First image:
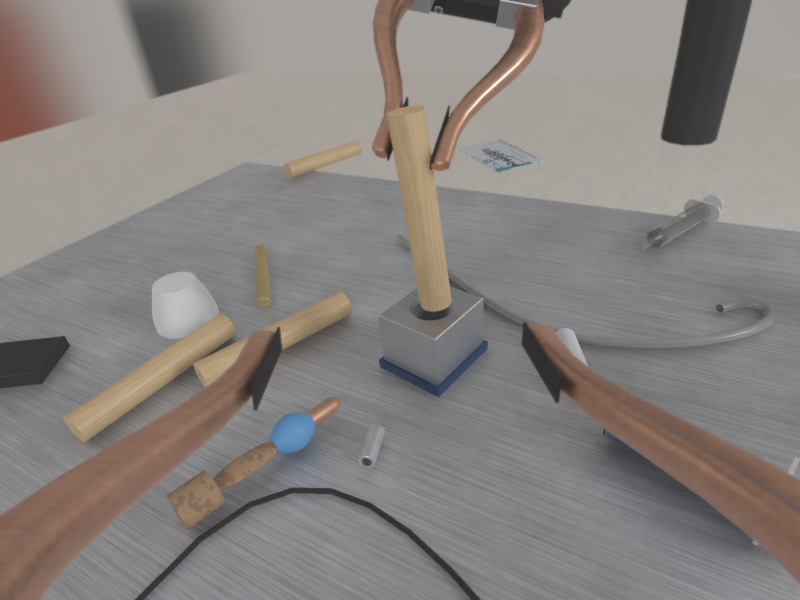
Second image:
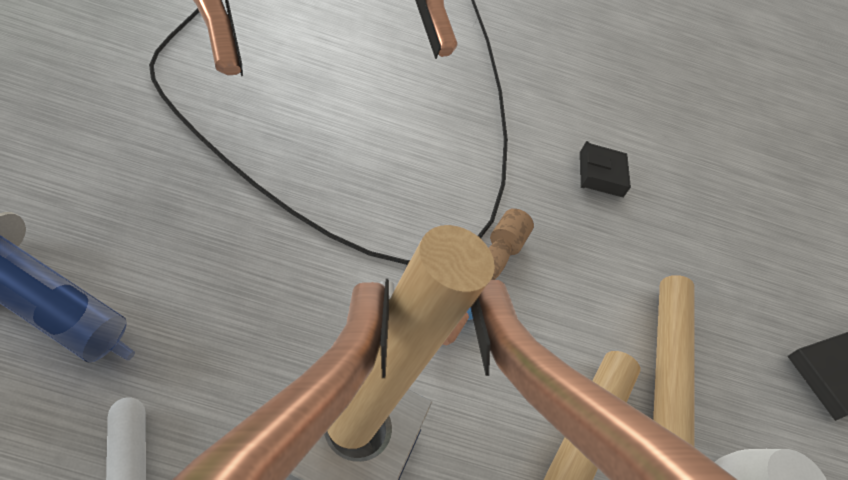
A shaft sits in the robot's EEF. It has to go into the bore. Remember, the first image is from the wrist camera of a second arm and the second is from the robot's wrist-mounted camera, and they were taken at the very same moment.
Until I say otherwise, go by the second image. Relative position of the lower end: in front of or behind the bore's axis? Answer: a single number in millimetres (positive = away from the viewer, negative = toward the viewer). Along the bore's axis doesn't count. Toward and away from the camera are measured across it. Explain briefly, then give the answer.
The second image: lower end at (351, 423), bore at (358, 427)
The first image: lower end at (436, 302), bore at (431, 307)
Let g be the gap along the axis, d the offset away from the second image's camera, and s the offset to the right in the second image
s ≈ -2.4 mm
In the second image it looks 0.2 mm out along the axis: 0.37 g + 0.93 d + 0.02 s = 0.2
In the first image it looks 2.4 mm out along the axis: 0.82 g - 0.49 d + 0.3 s = 2.4
Solving: g = 3.2 mm, d = -1.0 mm
Answer: -1.0
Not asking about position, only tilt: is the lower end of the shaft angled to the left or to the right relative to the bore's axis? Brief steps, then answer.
Lower end at (351, 423)
50 mm back along its center line: (396, 352)
If it were straight, that would be at (377, 348)
The difference has a component of 19.5 px to the right
At about 4.1 px/mm, that's 19.5 / 4.1 = 4.8 mm
Its upper end leans asin(4.8 / 50) = 6° that way, so its lower end points to the left
Answer: left
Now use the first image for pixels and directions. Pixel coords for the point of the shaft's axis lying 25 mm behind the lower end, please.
(428, 258)
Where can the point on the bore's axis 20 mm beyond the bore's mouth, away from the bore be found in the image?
(429, 273)
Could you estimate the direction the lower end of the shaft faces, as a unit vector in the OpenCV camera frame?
[0.17, 0.84, 0.52]
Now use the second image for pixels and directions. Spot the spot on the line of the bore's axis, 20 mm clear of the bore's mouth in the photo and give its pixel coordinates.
(367, 401)
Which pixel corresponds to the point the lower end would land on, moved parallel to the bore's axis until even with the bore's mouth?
(349, 427)
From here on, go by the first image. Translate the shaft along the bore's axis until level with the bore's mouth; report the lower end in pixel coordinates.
(436, 307)
